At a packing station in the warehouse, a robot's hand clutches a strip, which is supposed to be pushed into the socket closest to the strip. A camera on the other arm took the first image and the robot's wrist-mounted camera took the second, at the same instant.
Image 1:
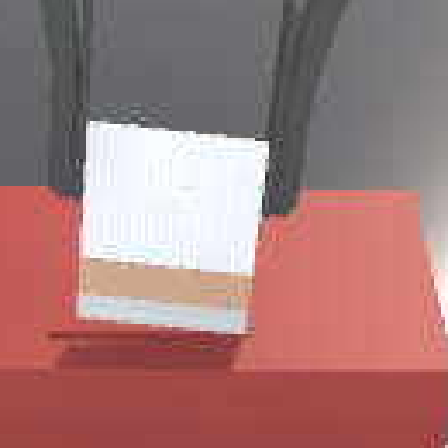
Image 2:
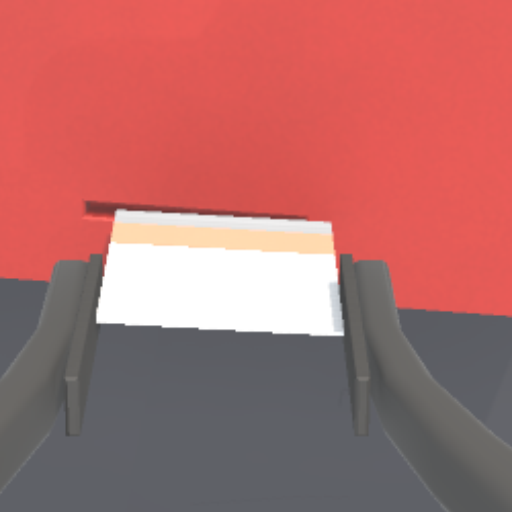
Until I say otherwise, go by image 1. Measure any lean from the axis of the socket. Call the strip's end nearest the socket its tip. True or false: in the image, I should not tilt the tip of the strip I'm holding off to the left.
True

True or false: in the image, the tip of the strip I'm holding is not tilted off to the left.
False

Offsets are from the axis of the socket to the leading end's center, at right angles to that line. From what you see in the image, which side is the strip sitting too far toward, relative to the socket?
The right

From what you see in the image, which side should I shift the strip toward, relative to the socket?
The left

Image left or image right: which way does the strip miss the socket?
Image right

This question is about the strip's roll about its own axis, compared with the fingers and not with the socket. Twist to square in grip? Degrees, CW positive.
-3°

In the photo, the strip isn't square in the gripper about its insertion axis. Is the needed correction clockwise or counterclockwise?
Counterclockwise

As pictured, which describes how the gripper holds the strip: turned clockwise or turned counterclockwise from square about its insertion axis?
It's held turned clockwise from square.
